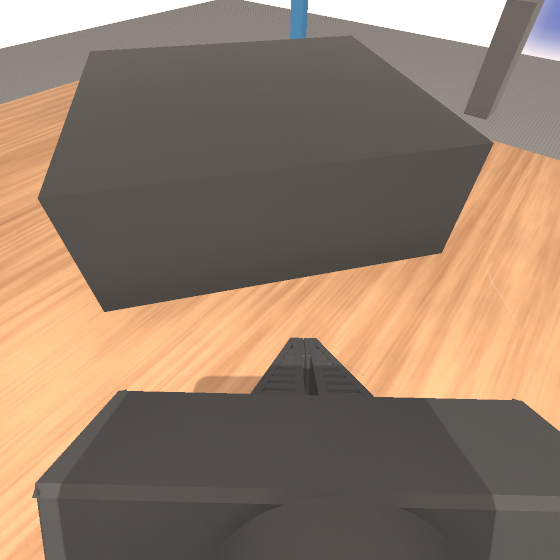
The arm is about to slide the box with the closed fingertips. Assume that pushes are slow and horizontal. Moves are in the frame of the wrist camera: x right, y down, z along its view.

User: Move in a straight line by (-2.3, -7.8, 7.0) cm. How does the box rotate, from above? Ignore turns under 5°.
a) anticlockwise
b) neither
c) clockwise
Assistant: b

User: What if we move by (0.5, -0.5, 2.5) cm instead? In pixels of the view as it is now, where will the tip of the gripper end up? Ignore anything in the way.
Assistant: (309, 335)

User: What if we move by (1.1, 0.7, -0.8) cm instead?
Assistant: (328, 377)

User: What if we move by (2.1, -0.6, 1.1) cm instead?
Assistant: (344, 338)

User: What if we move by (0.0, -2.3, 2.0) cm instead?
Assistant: (300, 303)
